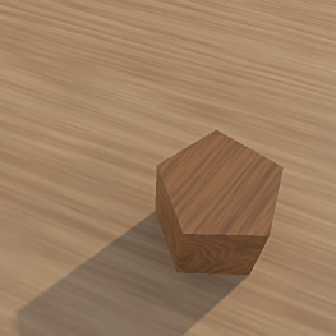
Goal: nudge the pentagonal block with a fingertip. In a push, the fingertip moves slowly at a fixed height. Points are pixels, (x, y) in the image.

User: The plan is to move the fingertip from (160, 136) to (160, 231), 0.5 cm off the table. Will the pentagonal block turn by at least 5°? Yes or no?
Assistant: Yes
